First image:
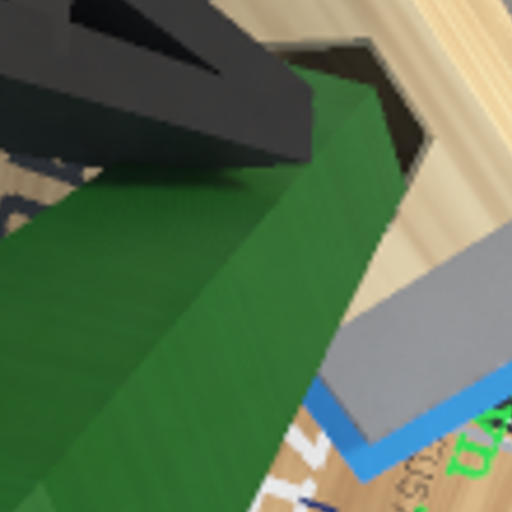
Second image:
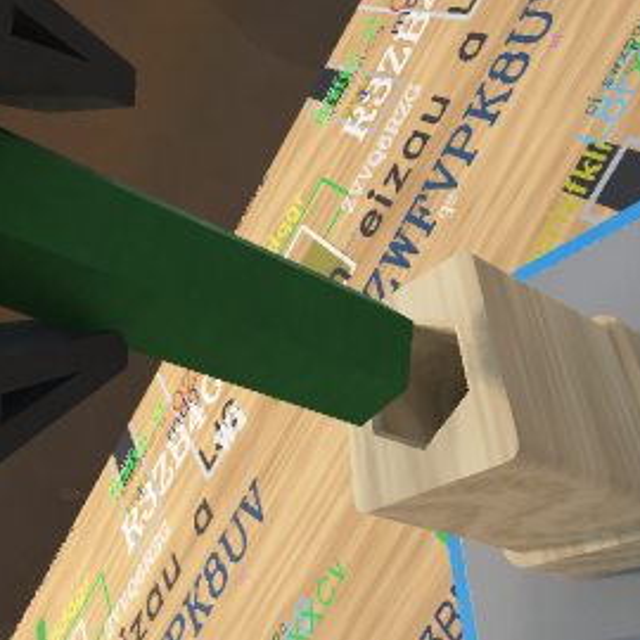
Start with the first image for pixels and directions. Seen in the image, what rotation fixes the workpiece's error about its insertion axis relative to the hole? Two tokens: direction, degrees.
anticlockwise 17
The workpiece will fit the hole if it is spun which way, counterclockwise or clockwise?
counterclockwise
